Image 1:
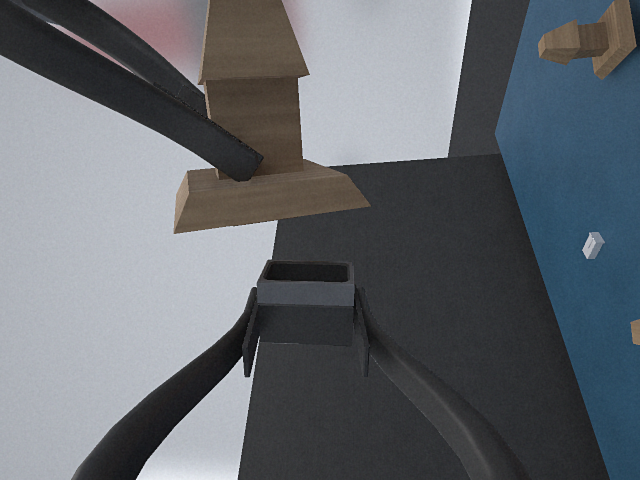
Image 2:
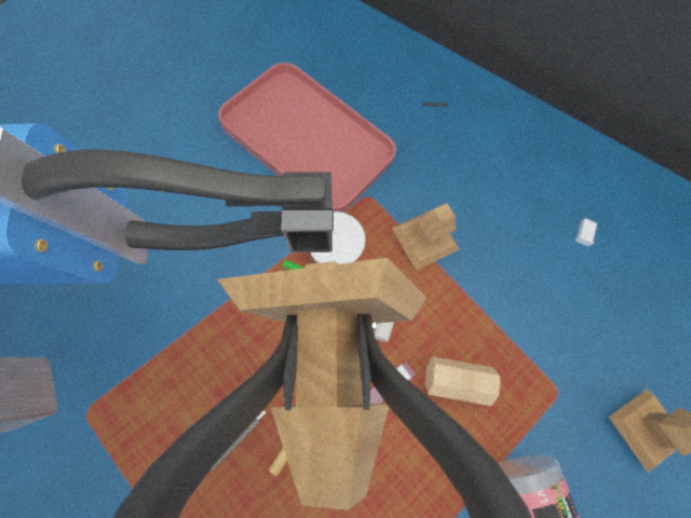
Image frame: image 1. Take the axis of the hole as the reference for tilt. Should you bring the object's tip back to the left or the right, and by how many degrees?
The left, 3.0°

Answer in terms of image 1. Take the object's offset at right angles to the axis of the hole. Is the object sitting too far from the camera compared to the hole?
Yes

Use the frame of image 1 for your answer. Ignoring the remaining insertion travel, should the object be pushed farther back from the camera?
No.

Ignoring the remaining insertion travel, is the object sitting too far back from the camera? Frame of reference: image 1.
Yes.

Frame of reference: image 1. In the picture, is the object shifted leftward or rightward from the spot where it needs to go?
It's shifted leftward.

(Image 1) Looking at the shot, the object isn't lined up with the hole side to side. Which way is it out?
Left
